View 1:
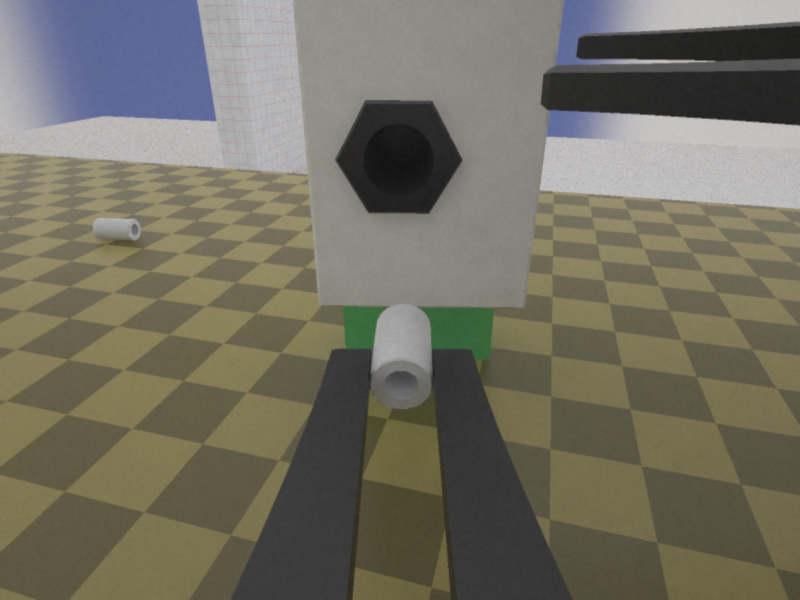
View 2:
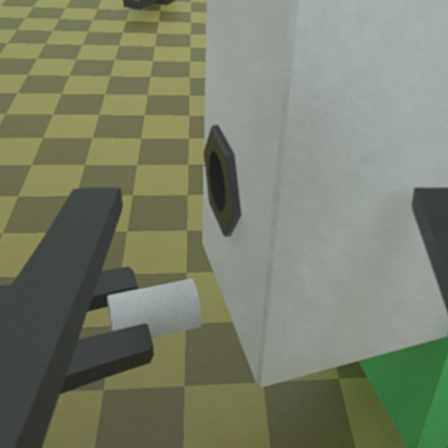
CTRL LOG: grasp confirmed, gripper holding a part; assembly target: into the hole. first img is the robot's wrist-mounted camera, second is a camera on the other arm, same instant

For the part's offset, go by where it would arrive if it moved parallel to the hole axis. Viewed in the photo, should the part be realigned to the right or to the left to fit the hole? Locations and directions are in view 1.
Left
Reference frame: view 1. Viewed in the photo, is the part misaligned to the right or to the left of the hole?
Right
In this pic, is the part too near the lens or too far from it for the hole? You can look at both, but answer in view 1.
Too far
